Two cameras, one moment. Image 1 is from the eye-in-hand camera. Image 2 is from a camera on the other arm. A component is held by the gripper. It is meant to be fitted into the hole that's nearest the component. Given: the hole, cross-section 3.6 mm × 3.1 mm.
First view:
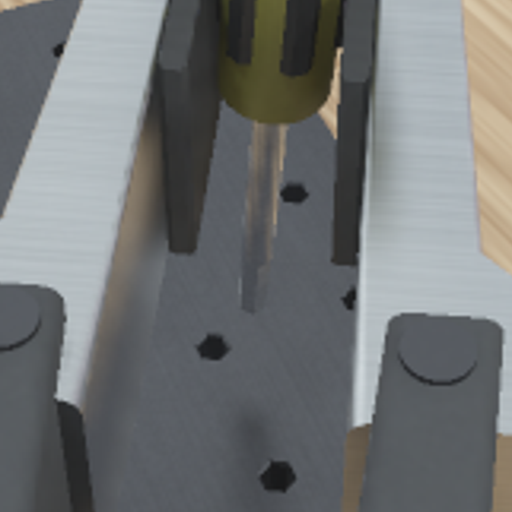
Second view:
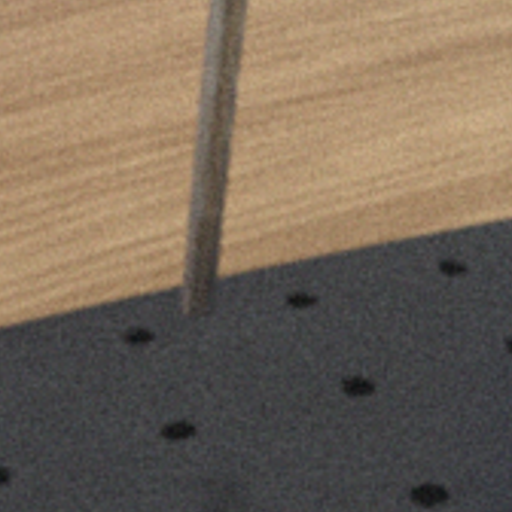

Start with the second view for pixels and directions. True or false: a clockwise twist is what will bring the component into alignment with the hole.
False
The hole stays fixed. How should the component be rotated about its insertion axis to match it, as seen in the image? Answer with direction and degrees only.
counterclockwise 15 degrees
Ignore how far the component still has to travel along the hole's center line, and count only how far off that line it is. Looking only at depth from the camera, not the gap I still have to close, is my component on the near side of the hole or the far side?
It's on the far side.
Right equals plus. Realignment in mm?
-3 mm
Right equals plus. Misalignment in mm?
3 mm
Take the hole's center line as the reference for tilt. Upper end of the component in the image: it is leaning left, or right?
right
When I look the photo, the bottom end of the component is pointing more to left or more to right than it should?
left
